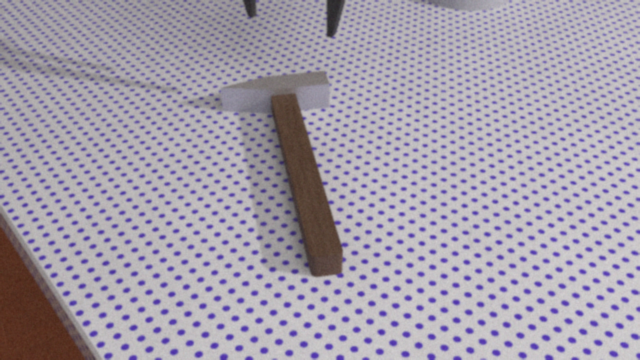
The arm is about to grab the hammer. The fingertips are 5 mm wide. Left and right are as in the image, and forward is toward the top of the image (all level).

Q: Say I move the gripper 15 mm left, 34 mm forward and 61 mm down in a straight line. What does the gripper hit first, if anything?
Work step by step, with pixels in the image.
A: Path of the gripper's tip: (290, 25) to (275, 79)
Height above the table: 65 mm to 3 mm
After 52 mm, a finger hits the hammer at (315, 74).
Answer: The hammer
